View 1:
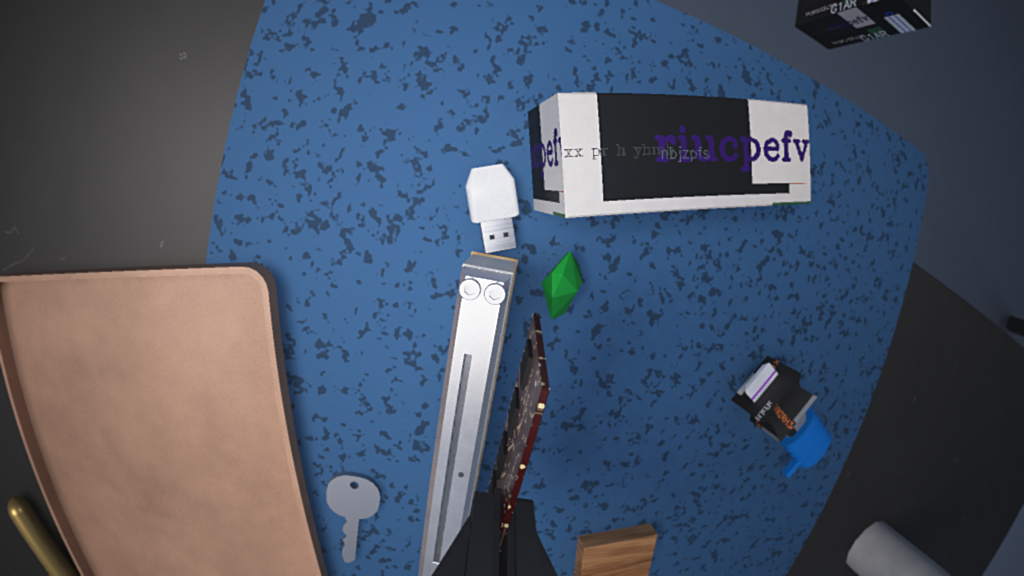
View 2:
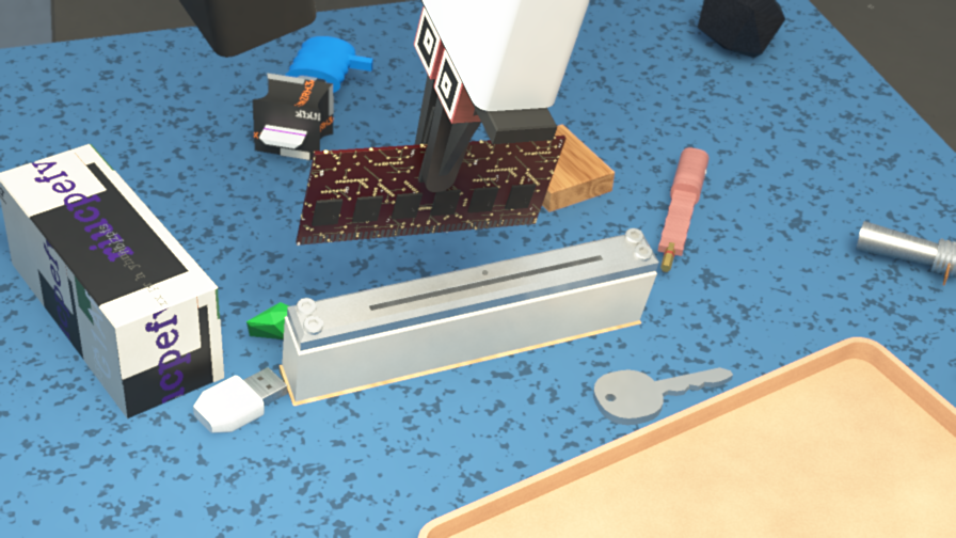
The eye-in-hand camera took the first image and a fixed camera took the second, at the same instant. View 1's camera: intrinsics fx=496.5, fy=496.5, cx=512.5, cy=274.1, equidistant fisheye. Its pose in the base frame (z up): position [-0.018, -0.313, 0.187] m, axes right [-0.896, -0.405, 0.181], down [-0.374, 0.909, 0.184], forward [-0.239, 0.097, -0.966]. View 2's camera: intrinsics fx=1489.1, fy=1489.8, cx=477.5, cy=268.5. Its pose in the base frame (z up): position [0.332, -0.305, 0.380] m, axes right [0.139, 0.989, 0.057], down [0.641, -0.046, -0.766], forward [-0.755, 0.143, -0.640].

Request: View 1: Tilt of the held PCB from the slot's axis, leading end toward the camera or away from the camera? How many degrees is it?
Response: toward, 7 degrees
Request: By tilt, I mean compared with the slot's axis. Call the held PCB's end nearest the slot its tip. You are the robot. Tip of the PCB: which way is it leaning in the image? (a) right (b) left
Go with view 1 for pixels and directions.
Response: b
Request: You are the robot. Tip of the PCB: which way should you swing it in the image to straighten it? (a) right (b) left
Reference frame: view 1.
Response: a
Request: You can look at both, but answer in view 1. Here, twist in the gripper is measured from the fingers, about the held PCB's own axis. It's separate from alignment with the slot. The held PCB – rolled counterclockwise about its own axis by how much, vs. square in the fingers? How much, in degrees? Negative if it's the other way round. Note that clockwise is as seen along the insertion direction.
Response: -1
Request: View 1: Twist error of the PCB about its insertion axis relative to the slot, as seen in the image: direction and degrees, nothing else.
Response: clockwise 2°
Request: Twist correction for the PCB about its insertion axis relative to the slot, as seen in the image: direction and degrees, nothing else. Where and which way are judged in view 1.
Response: counterclockwise 2°
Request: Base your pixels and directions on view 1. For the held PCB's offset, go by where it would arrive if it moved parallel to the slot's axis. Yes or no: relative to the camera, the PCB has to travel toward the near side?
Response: No
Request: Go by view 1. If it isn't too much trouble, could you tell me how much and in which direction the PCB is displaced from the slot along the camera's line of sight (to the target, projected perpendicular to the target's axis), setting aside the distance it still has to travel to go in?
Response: 23.1 mm toward the camera
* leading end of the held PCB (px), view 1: (501, 446)
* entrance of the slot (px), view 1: (449, 472)
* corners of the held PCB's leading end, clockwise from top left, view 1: (531, 319), (537, 320), (479, 539), (474, 538)
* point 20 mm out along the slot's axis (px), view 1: (440, 504)
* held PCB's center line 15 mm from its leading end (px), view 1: (500, 477)
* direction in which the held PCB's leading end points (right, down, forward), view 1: [0.00, -0.27, 0.96]
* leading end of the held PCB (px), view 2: (419, 233)
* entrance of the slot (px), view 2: (489, 281)
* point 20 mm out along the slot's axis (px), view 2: (497, 246)
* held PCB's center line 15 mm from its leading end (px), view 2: (427, 202)
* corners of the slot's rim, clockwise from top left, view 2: (373, 304), (597, 255), (599, 260), (375, 309)
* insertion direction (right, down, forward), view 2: [-0.14, 0.62, 0.77]
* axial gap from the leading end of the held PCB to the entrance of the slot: 15.9 mm
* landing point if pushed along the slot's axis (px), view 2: (414, 261)
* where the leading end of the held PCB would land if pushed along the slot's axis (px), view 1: (504, 423)
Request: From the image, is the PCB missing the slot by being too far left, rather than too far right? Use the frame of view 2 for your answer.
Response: Yes
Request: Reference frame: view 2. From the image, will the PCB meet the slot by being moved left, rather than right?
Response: No
